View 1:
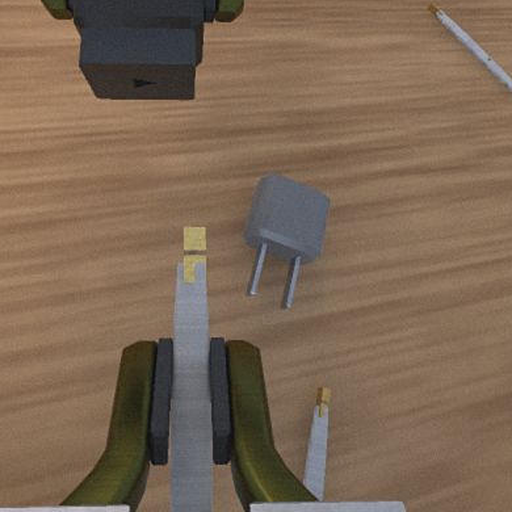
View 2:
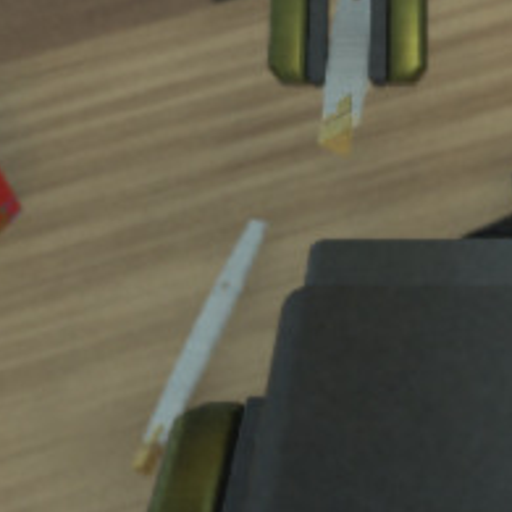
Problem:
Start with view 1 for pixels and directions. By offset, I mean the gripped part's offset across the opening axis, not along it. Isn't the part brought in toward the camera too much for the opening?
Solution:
Yes
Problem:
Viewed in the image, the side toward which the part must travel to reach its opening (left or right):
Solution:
Left
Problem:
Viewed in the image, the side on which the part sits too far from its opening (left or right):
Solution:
Right
